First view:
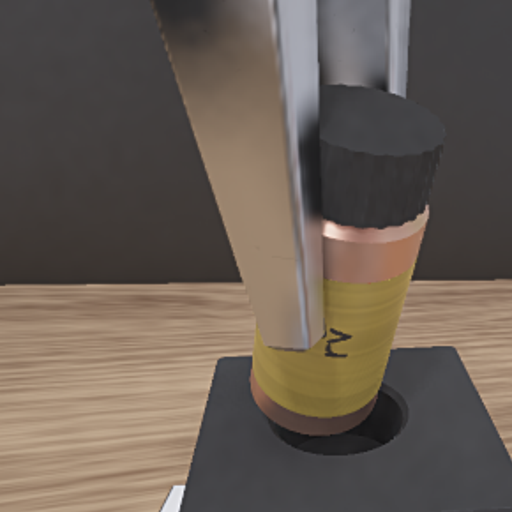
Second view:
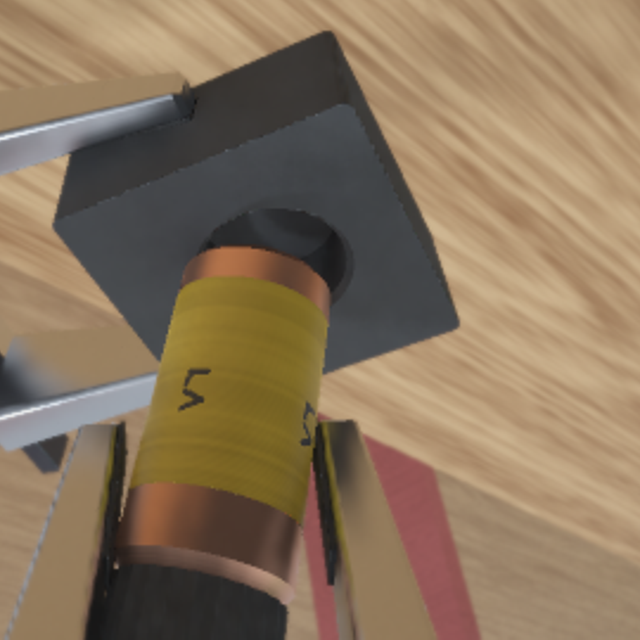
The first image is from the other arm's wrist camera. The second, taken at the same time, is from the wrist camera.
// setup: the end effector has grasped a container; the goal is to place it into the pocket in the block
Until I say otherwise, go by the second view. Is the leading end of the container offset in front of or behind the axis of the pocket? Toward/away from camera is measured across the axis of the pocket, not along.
In front

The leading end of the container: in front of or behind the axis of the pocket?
In front

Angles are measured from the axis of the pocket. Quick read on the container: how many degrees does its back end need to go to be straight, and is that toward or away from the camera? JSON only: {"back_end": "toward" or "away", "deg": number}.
{"back_end": "toward", "deg": 15}

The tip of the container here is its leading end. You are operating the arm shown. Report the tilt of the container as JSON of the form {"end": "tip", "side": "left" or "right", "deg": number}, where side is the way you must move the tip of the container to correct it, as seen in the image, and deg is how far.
{"end": "tip", "side": "left", "deg": 13}

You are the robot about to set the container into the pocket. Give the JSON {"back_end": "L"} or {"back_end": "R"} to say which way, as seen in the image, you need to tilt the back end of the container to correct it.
{"back_end": "R"}
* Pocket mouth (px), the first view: (338, 410)
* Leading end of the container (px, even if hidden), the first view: (313, 388)
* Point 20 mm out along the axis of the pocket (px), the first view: (336, 322)
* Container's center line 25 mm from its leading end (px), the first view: (331, 294)
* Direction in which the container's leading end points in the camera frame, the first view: [-0.17, 0.82, 0.55]
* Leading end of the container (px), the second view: (258, 278)
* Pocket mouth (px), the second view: (274, 269)
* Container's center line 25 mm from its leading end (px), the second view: (231, 422)
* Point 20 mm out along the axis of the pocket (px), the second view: (281, 358)
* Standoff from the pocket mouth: 6.2 mm
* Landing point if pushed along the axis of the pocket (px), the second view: (256, 253)
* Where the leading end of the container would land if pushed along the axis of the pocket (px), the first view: (314, 415)

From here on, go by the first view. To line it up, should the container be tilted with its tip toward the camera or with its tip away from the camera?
Tilt it 18° with its tip toward the camera.

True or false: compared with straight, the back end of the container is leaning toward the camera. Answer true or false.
true
